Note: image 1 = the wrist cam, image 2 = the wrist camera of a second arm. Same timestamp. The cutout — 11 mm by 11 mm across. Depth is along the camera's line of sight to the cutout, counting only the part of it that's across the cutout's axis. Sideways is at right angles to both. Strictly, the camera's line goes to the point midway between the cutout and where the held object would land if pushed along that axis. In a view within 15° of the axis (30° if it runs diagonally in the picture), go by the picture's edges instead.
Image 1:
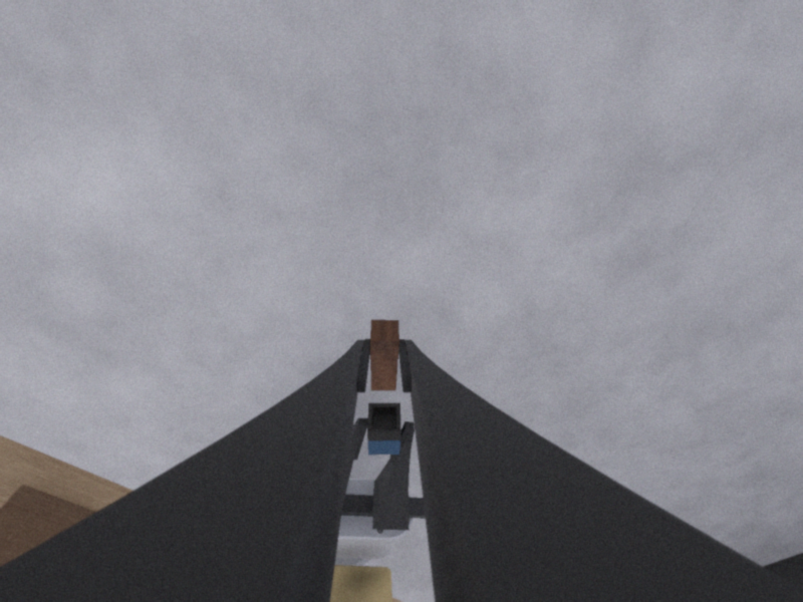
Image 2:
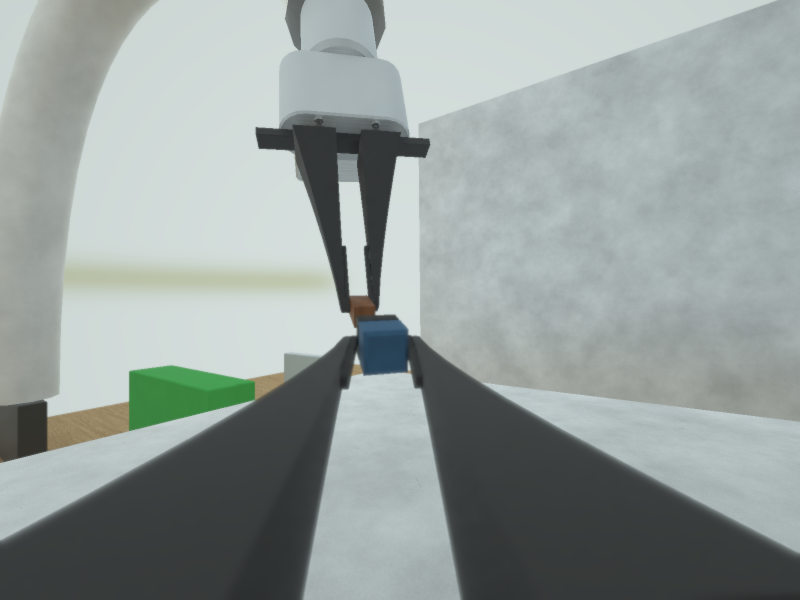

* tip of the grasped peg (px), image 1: (383, 380)
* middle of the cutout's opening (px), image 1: (384, 416)
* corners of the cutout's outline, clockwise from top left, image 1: (372, 406), (396, 406), (396, 427), (372, 427)
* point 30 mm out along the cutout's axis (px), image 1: (385, 378)
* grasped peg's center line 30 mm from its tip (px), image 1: (384, 330)
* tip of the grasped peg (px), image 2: (364, 317)
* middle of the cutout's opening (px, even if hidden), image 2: (375, 333)
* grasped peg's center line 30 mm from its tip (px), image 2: (358, 304)
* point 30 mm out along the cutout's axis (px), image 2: (365, 316)
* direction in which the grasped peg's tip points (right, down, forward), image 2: [0.21, 0.18, -0.96]
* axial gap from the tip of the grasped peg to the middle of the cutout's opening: 29 mm
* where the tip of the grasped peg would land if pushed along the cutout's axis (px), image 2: (374, 334)
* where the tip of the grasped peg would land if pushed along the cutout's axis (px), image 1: (383, 416)
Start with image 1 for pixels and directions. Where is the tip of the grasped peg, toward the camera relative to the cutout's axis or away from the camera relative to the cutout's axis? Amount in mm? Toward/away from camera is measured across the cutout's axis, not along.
0 mm
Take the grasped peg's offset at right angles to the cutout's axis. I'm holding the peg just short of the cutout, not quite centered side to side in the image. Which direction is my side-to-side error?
Leftward.
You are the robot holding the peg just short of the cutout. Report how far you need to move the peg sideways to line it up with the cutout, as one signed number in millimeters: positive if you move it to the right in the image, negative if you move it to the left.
+1 mm
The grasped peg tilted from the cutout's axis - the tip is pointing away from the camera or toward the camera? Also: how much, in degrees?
0°
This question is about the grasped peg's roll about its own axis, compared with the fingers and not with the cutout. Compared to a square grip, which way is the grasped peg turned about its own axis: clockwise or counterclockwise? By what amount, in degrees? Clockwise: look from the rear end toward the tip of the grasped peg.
0°
